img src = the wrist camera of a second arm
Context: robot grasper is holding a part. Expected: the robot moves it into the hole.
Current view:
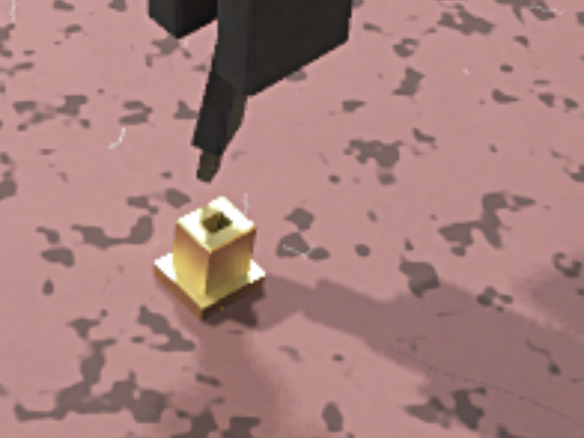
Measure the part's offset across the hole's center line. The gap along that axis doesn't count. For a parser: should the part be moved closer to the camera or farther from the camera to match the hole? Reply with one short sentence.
It should be moved closer to the camera.

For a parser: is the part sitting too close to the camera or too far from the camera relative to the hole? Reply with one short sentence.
It is too far from the camera.

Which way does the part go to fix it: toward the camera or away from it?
Toward the camera, 5.7 mm.

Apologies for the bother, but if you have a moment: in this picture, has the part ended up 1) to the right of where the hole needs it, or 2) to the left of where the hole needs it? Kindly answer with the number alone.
2

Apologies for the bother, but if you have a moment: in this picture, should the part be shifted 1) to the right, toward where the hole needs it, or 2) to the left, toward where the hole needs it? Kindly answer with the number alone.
1

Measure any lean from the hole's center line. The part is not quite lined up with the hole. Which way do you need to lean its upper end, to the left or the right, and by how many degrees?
To the left, 3°

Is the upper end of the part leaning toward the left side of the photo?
No
